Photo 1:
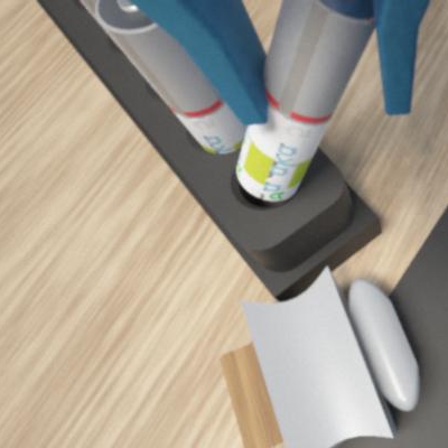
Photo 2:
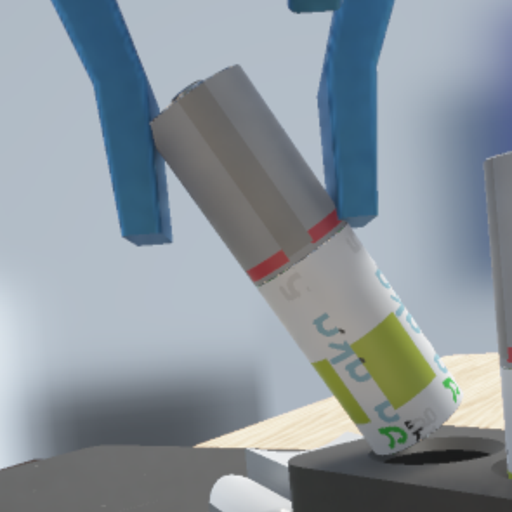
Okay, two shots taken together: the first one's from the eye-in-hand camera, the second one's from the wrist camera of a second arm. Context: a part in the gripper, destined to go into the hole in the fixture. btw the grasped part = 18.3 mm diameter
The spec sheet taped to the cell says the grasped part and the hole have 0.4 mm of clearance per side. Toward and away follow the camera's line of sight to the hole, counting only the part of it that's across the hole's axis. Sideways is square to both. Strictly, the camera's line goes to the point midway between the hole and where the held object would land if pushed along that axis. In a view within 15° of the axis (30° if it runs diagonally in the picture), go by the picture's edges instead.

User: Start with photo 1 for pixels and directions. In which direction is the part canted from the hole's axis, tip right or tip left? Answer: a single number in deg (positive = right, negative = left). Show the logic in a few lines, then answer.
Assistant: Tip at (268, 176)
50 mm back along its center line: (317, 47)
If it were straight, that would be at (181, 43)
The difference has a component of 115.0 px right
At about 4.74 px/mm, that's 115.0 / 4.74 = 24.3 mm
Its top leans asin(24.3 / 50) = 29° that way, so its tip points left
So: -29
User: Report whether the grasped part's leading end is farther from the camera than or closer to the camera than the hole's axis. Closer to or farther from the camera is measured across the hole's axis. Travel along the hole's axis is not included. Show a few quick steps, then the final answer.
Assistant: Photo 1: tip at (268, 176), hole at (266, 178)
Photo 2: tip at (418, 422), hole at (436, 449)
Let g be the gap along the axis, d the offset away from photo 1's camera, and s the offset to the right in photo 1
s ≈ 0.7 mm
In photo 1 it looks 0.2 mm out along the axis: 0.59 g + 0.81 d = 0.2
In photo 2 it looks 4.8 mm out along the axis: 0.98 g - 0.15 d - 0.12 s = 4.8
Solving: g = 4.5 mm, d = -3.0 mm
So: closer
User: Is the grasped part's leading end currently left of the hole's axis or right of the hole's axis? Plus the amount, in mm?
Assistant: right, 0.7 mm
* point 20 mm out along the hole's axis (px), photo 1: (241, 140)
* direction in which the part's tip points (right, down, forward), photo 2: [0.57, 0.80, 0.19]
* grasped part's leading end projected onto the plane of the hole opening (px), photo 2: (421, 448)
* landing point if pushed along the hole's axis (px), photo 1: (273, 184)
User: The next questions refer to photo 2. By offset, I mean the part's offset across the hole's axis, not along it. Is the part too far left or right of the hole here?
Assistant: left
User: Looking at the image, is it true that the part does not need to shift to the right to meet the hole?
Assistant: No
